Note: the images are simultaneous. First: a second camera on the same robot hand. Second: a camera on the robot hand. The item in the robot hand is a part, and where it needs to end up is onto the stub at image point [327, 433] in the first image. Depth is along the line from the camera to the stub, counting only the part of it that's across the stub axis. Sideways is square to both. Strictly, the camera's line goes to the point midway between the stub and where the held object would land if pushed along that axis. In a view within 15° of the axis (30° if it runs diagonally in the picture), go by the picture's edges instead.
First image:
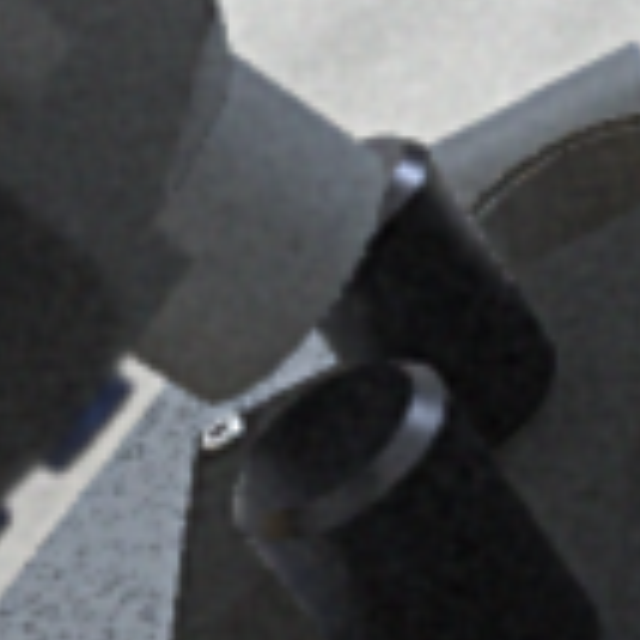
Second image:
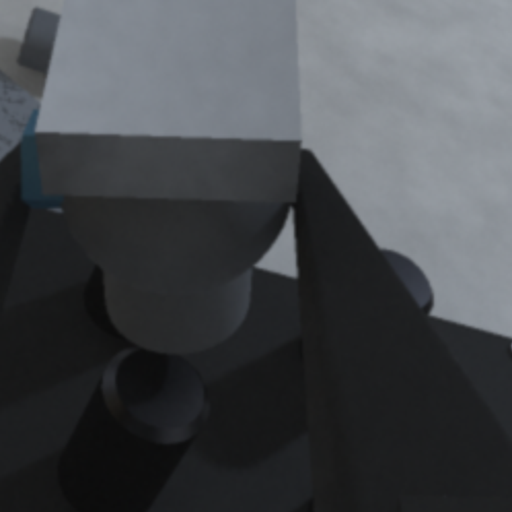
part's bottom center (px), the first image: (290, 275)
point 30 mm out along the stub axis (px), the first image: (148, 189)
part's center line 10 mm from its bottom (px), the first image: (208, 221)
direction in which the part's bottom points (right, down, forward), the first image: [0.71, 0.57, 0.41]
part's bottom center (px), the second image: (178, 295)
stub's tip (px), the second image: (160, 387)
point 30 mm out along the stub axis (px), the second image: (215, 292)
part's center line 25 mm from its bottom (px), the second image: (177, 211)
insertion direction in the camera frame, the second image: [-0.39, 0.70, 0.60]
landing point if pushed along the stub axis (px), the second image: (165, 318)
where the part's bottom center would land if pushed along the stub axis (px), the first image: (330, 332)

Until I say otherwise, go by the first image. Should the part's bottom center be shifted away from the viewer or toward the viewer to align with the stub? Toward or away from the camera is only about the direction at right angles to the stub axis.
toward

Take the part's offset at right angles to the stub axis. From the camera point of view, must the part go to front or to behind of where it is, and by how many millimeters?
To front, 16.2 mm

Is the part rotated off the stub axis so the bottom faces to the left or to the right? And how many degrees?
right, 19°

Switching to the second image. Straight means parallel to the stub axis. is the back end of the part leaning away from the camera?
no

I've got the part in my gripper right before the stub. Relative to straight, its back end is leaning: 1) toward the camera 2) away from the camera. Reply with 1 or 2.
1
